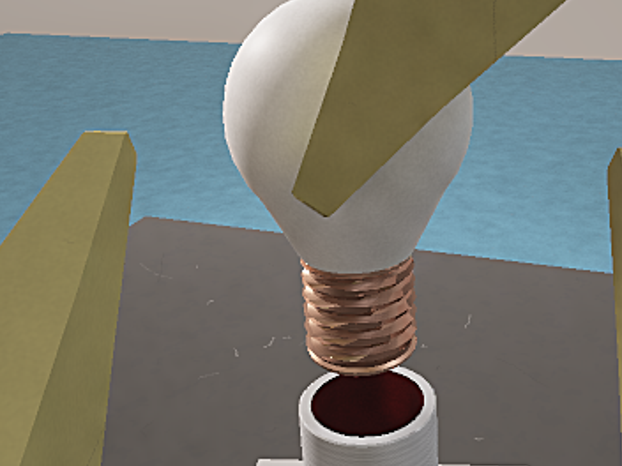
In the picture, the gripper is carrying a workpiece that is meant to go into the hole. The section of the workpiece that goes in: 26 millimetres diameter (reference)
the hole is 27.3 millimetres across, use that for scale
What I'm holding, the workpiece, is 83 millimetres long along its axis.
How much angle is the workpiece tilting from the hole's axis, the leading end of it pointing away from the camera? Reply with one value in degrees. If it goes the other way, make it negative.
0.2

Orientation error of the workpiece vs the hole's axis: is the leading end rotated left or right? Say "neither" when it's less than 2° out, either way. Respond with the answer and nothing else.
neither

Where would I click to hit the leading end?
[362, 347]

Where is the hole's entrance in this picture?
[367, 400]

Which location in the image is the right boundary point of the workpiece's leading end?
[412, 344]

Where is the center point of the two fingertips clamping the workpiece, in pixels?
[336, 183]

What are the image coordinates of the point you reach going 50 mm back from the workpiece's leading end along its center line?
[351, 145]

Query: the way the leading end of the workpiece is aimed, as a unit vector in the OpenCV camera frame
[0.03, 0.94, 0.34]

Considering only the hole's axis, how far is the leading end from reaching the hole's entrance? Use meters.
0.015 m

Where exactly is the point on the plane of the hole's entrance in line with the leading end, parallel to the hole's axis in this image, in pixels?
[365, 400]
